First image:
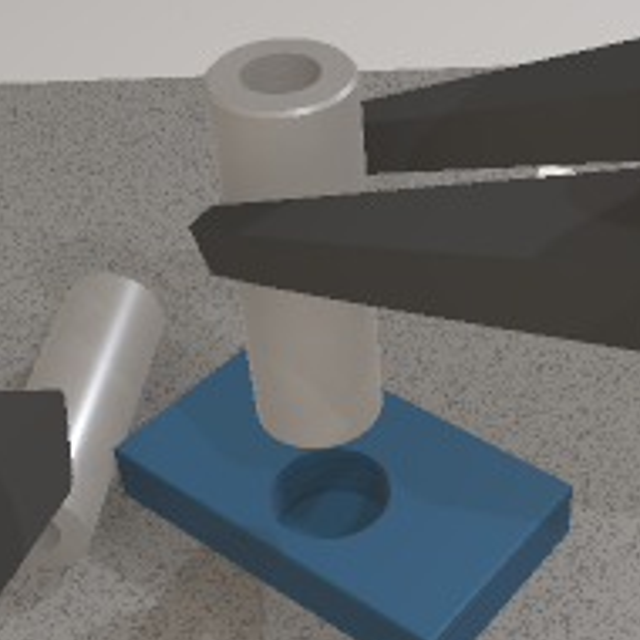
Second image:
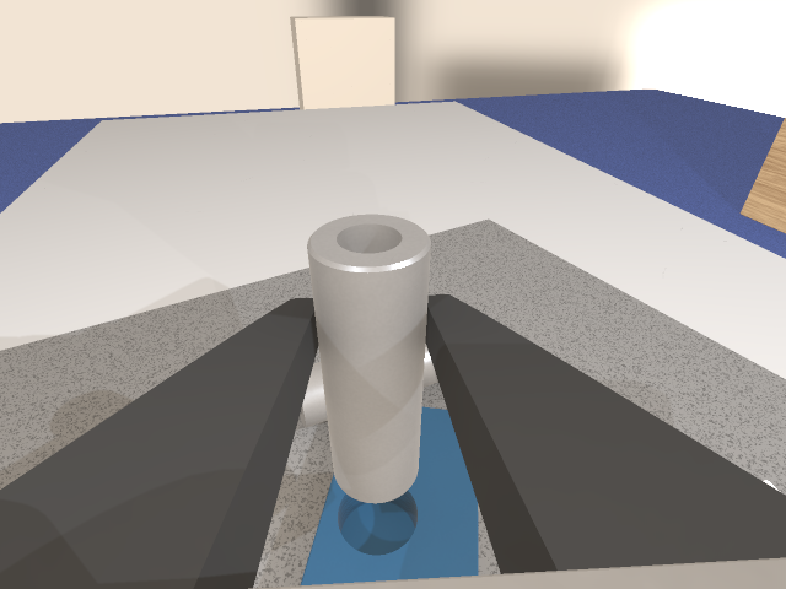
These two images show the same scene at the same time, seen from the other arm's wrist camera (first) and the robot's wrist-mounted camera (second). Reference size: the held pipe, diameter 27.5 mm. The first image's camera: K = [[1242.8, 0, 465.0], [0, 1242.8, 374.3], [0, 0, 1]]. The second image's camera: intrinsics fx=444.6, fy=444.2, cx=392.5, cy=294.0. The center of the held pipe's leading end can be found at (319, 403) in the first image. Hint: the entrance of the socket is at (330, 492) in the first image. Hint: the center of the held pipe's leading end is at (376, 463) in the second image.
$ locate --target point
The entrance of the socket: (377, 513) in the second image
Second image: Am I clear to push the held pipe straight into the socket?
Yes. It's lined up and straight, so guide it straight in.
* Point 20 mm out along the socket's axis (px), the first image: (323, 432)
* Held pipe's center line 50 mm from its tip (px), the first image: (297, 217)
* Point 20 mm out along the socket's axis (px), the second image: (376, 480)
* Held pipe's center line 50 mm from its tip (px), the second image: (372, 344)
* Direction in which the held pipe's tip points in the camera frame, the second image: [0.00, 0.83, 0.56]
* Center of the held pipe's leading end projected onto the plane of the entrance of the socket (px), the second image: (377, 513)
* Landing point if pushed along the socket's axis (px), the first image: (330, 492)
